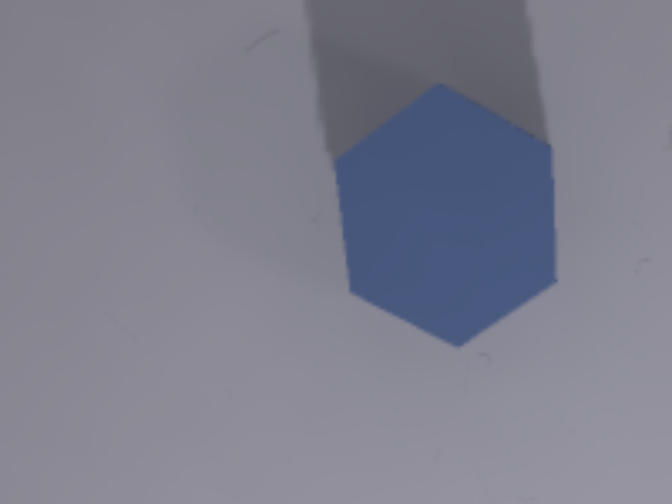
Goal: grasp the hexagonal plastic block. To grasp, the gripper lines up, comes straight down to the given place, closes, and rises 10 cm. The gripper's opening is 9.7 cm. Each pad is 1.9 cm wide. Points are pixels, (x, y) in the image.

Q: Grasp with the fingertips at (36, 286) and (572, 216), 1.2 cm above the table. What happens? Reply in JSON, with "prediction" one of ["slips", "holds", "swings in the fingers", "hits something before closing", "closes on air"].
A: {"prediction": "holds"}
